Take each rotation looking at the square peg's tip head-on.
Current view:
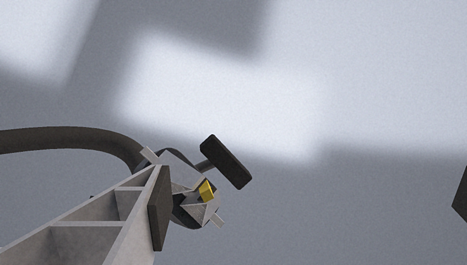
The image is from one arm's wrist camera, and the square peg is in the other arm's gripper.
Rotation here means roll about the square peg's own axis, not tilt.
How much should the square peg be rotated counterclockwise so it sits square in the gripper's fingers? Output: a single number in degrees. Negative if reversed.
+17
